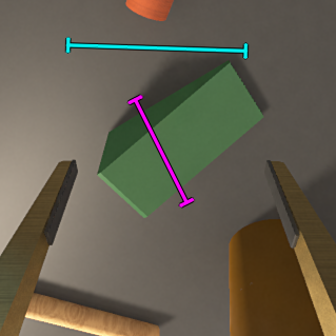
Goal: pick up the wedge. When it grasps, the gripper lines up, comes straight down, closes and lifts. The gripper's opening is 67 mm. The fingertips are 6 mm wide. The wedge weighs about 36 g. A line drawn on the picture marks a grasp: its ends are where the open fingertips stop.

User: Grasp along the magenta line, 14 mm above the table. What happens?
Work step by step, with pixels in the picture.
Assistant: Open fingertips: (135, 99) and (186, 202)
Way in: clear.
The fingers overlap it by 11 mm from their tips.
Width at the pads: 35 mm
Once gripped, the pads press on it about 15° from head-on.
Weight: about 36 g
Center of mass: (167, 145), 3 mm horizontally from the middle of where it's gripped
The pads can hold that.
Answer: It's held firmly, and lifts cleanly.
